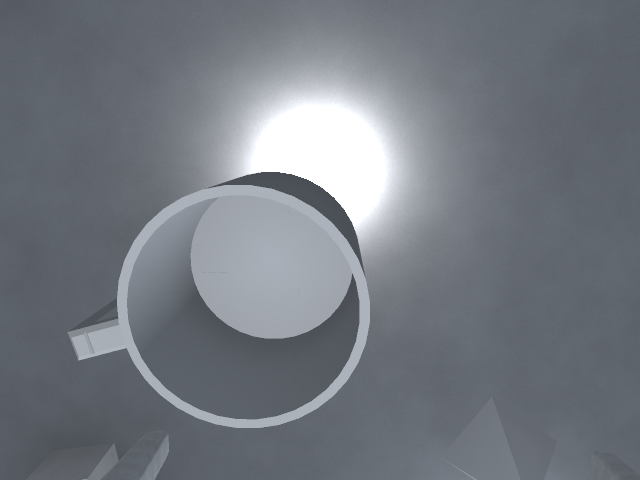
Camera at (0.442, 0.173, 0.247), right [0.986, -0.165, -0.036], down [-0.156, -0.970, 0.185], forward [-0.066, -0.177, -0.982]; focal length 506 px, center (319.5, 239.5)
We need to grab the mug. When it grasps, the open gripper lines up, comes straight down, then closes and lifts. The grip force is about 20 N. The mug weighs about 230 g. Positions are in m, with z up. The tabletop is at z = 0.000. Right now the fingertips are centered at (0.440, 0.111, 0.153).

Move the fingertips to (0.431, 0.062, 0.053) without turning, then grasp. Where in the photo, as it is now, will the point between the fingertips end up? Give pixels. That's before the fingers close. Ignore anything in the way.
(354, 416)

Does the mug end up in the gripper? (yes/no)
no
